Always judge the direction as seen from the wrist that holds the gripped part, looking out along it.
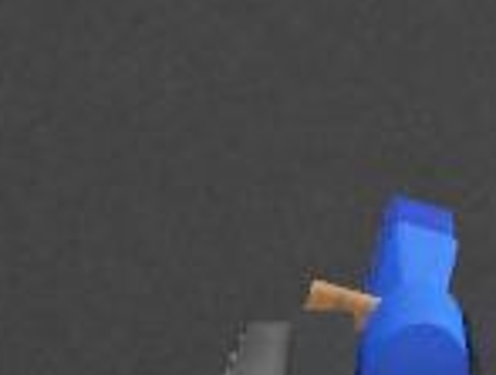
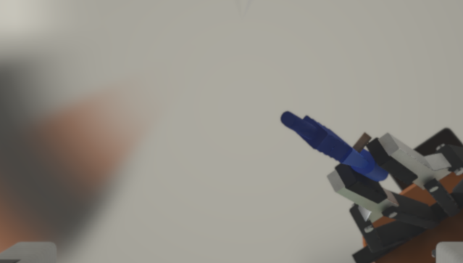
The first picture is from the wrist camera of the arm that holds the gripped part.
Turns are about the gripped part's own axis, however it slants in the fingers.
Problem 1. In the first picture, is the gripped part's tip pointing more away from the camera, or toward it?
away

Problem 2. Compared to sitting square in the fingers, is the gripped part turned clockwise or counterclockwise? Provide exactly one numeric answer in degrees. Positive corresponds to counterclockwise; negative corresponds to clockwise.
-16
